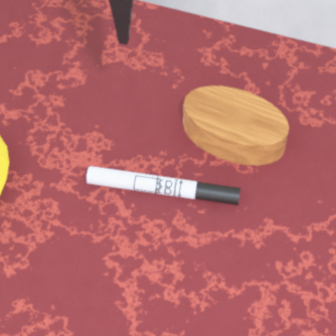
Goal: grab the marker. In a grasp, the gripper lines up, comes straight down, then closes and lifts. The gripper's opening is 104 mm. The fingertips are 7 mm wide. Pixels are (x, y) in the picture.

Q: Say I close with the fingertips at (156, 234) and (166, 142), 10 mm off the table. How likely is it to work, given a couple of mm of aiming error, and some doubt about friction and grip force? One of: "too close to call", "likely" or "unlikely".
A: too close to call
